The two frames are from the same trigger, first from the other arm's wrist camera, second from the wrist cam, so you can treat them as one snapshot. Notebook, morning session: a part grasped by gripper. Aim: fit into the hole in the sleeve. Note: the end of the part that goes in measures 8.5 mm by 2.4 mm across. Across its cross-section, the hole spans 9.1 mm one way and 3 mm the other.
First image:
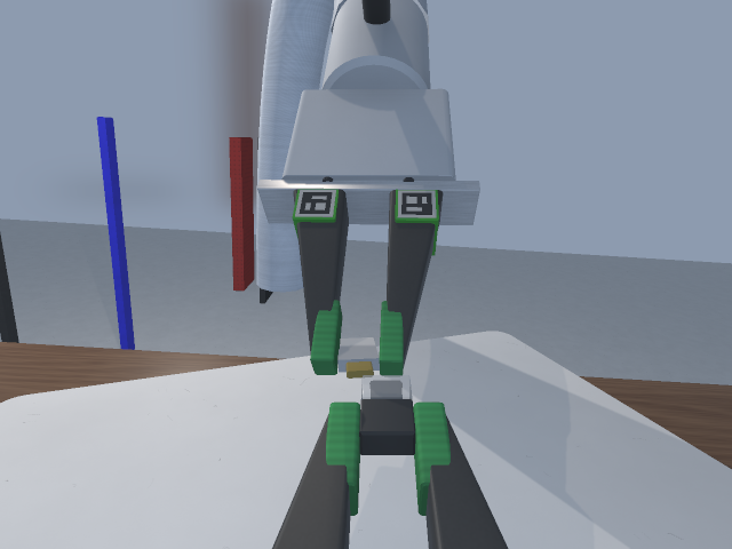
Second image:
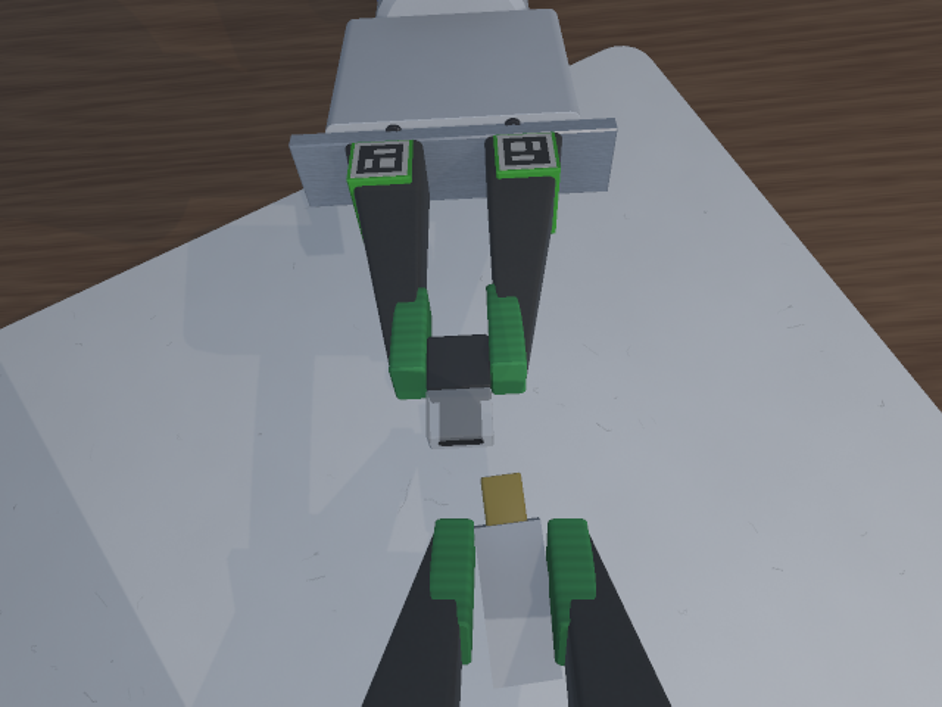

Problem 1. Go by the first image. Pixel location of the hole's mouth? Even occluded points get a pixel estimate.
(386, 385)

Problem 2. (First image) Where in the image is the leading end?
(360, 374)

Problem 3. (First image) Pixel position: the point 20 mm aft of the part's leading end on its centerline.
(357, 356)

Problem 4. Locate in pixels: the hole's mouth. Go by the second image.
(461, 442)

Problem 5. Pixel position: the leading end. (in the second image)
(500, 475)

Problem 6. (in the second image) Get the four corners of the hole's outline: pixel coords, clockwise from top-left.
(438, 441), (482, 439), (482, 443), (440, 446)

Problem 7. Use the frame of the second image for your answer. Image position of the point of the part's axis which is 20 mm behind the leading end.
(513, 575)

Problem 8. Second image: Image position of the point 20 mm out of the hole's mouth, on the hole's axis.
(463, 540)

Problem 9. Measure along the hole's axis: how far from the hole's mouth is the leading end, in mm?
7.0 mm

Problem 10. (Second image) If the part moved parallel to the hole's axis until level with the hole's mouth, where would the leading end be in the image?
(498, 442)

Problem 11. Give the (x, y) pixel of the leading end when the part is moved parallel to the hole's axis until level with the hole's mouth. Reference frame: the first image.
(359, 388)

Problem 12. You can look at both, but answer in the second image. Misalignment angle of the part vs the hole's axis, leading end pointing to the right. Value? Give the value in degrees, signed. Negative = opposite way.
-5

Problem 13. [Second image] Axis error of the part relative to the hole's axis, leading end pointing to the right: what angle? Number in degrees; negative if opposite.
-5

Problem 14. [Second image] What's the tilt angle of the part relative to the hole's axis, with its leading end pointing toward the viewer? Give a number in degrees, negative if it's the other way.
18

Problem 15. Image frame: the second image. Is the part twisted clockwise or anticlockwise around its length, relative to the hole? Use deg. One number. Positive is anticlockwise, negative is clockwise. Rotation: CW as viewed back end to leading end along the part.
-1

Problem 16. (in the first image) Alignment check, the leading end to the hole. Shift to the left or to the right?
Right
